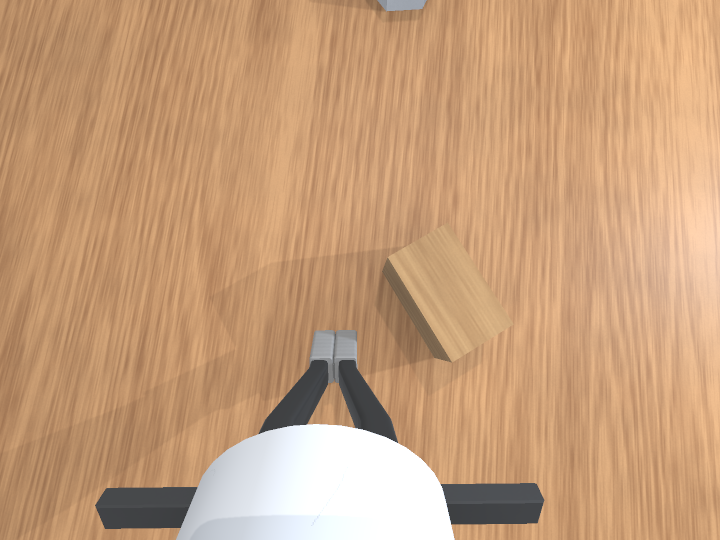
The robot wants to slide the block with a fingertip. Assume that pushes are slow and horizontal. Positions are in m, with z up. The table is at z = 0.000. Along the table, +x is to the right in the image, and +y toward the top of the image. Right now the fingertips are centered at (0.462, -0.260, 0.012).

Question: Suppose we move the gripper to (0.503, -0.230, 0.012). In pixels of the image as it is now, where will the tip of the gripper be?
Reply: (418, 280)

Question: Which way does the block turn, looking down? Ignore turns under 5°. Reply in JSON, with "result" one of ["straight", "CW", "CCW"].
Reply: {"result": "CW"}

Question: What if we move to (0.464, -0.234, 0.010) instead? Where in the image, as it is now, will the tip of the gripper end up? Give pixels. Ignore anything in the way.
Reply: (340, 290)

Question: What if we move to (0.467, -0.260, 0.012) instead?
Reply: (345, 342)
